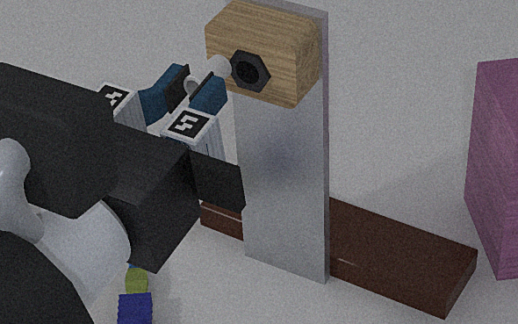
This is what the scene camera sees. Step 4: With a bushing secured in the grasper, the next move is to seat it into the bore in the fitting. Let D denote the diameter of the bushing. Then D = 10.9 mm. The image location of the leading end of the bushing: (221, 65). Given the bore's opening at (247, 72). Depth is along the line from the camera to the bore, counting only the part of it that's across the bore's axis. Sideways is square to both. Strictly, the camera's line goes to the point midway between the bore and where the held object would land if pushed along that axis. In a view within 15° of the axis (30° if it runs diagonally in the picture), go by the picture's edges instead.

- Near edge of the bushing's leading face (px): (227, 59)
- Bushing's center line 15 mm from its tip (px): (201, 82)
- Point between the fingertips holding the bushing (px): (202, 79)
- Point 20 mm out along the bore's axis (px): (223, 97)

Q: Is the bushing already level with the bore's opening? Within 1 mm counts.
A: No
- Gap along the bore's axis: 5 mm
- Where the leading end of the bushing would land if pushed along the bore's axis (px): (226, 60)
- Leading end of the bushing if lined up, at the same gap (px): (241, 78)
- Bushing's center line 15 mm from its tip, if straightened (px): (202, 84)

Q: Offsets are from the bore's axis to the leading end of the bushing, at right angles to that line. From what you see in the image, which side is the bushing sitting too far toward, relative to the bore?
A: The left

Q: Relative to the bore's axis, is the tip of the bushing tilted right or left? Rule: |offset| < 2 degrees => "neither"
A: Right

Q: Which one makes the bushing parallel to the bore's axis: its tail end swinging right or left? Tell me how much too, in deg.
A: 5 degrees right
